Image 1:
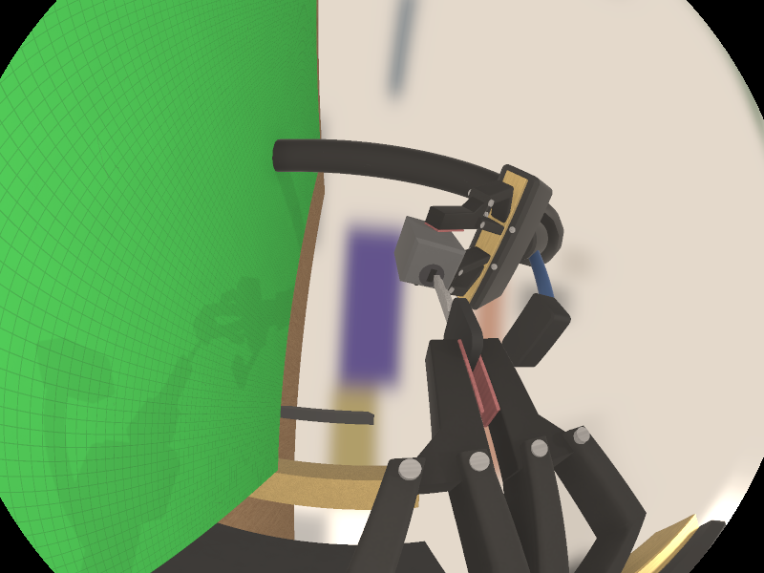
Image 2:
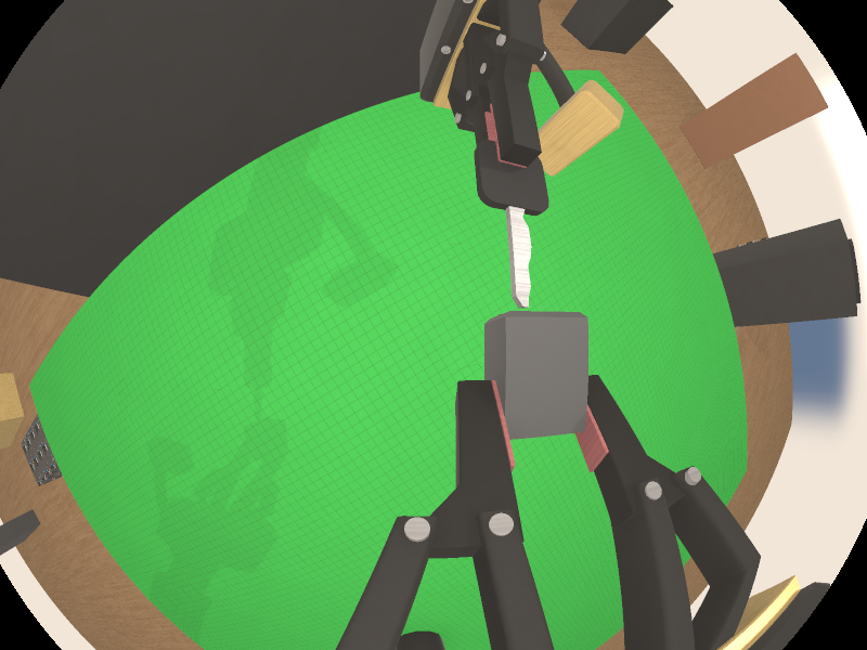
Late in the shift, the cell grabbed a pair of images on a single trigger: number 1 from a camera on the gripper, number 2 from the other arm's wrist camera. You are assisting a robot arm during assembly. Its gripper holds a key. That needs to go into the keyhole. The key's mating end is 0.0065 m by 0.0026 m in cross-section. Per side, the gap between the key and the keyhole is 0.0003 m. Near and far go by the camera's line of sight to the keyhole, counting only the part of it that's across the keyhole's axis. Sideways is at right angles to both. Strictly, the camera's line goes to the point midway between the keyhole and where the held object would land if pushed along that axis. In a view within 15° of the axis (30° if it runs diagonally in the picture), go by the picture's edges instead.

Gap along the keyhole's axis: 2.0 mm
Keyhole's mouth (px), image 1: [431, 275]
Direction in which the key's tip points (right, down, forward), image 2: [0.00, 1.00, -0.08]
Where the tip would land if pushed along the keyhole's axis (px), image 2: [524, 314]
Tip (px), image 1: [436, 276]
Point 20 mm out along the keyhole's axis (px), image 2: [515, 248]
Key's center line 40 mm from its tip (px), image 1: [458, 335]
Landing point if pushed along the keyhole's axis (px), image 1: [435, 274]
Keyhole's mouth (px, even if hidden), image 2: [518, 315]

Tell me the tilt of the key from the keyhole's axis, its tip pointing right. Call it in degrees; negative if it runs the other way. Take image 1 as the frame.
1

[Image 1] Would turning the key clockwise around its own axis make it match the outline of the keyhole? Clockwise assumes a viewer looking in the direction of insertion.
Yes

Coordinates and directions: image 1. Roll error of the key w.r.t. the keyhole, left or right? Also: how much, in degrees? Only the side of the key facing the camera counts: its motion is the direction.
Left, 13°

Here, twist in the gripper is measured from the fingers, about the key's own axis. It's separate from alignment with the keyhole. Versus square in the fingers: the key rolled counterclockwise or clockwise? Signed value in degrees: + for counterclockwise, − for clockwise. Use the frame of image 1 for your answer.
0
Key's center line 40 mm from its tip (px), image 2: [513, 183]
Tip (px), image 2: [523, 307]

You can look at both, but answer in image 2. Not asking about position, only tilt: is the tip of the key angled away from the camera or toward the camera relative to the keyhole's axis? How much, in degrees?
Toward, 1°
